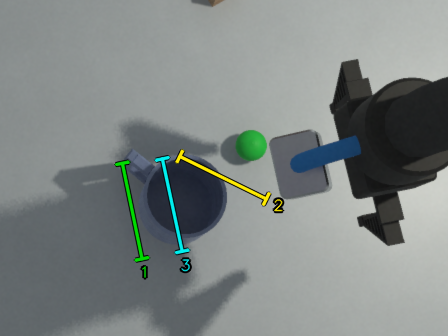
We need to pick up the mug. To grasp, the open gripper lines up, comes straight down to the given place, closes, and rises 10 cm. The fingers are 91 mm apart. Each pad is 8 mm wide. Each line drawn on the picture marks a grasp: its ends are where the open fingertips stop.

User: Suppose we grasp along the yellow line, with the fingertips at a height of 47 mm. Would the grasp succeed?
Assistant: No.
